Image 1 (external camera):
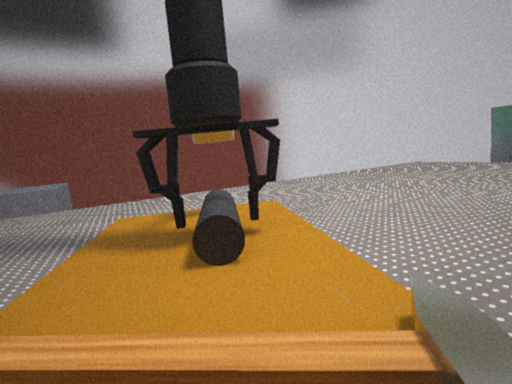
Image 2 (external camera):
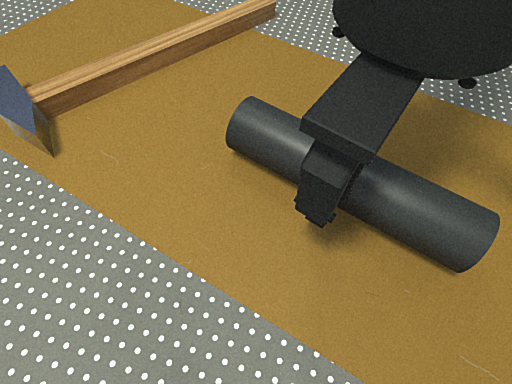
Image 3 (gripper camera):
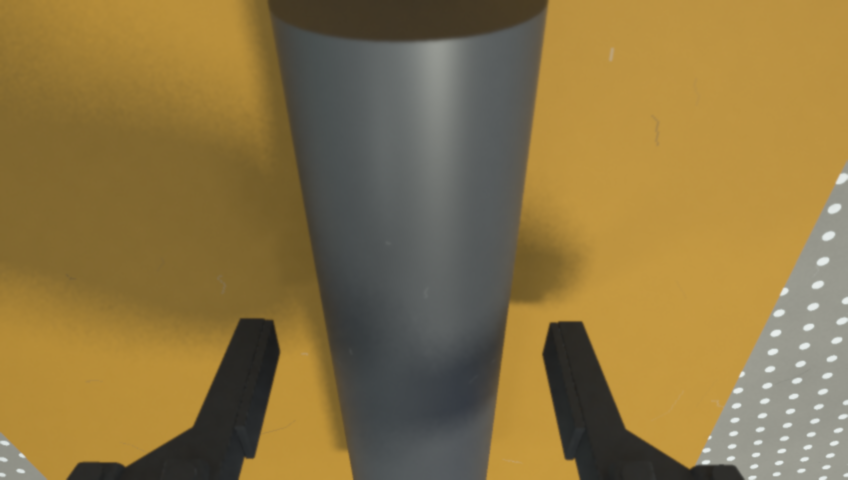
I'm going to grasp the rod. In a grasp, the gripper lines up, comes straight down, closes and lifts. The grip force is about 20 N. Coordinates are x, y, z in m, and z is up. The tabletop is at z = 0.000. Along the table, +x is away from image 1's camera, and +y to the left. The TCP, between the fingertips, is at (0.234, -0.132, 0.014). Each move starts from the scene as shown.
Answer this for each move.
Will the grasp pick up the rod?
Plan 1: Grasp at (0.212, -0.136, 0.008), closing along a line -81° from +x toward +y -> Yes
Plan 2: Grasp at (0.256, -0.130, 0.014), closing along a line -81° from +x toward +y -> Yes
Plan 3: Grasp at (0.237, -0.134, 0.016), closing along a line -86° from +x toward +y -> Yes
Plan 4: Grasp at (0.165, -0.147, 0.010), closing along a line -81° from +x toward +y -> Yes
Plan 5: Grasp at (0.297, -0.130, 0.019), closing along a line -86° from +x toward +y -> Yes
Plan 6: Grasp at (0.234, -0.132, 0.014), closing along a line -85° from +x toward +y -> Yes
